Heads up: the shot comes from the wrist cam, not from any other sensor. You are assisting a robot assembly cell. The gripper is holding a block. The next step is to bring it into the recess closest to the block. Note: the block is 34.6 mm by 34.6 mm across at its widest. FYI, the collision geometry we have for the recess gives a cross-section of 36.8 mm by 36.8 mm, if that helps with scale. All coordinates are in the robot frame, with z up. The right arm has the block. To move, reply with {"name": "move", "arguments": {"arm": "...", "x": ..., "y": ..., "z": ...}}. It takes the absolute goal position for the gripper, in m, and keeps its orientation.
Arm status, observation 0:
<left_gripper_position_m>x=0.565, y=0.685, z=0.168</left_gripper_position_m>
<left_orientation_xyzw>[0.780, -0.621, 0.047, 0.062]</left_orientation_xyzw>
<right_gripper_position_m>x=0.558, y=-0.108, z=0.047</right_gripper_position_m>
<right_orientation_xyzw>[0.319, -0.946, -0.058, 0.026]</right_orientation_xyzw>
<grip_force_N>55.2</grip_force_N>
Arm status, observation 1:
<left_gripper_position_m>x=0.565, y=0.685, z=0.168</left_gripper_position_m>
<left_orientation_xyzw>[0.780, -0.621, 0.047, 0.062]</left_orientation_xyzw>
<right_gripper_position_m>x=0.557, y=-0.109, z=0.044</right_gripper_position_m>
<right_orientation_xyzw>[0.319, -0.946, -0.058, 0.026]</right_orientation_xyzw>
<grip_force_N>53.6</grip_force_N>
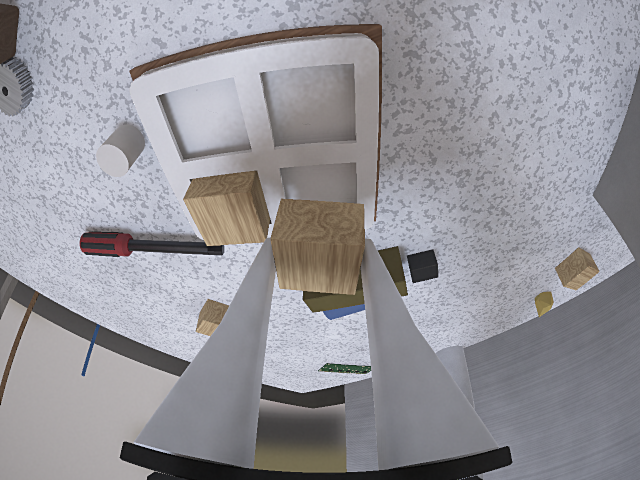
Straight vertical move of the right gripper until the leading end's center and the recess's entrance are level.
{"name": "move", "arguments": {"arm": "right", "x": 0.557, "y": -0.109, "z": 0.021}}
